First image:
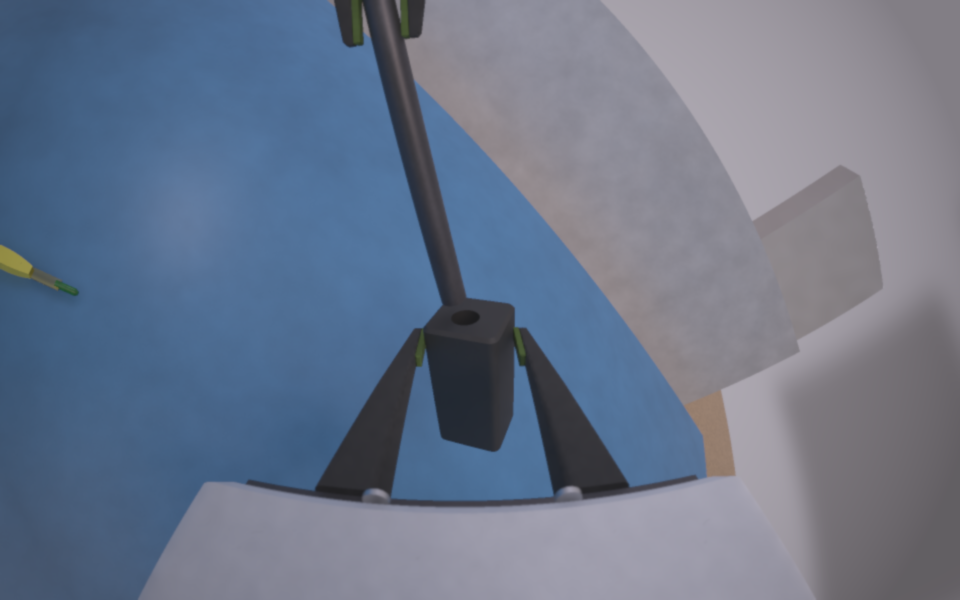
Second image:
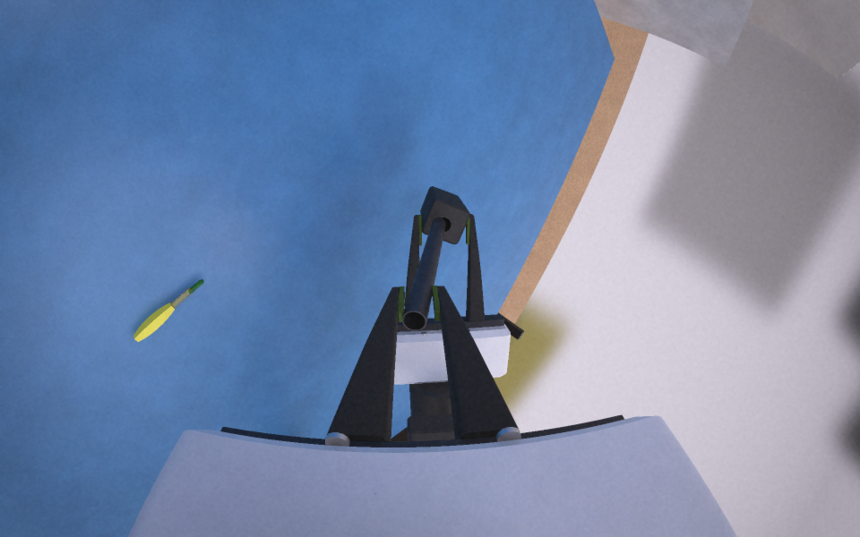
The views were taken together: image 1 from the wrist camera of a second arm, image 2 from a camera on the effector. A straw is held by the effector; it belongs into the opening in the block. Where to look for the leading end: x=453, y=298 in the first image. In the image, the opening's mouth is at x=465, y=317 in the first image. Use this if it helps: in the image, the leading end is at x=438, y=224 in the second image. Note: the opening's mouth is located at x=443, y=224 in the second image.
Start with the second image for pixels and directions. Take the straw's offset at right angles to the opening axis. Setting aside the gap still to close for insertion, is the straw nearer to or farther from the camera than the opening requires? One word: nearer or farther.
nearer
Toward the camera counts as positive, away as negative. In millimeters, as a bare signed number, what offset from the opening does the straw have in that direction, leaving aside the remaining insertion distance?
3.5
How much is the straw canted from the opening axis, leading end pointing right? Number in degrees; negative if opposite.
9
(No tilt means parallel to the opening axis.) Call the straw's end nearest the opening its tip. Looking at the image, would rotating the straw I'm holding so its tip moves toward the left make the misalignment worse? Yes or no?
No
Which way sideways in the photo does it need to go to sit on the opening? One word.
right
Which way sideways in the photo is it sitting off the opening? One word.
left
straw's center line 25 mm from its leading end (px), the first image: x=437, y=237
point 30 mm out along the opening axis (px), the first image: x=459, y=240
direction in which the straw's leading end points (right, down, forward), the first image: [0.19, 0.82, 0.54]
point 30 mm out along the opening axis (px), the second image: x=447, y=237
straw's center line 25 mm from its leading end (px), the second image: x=435, y=236
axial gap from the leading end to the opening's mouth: 6.7 mm
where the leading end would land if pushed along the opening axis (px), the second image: x=438, y=221
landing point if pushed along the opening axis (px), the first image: x=455, y=314
